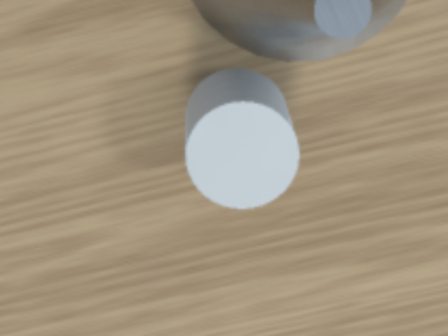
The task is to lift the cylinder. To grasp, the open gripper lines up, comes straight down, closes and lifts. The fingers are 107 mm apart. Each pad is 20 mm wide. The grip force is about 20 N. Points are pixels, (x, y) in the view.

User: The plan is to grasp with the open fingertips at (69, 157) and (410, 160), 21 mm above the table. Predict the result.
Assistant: It's held firmly, and lifts cleanly.
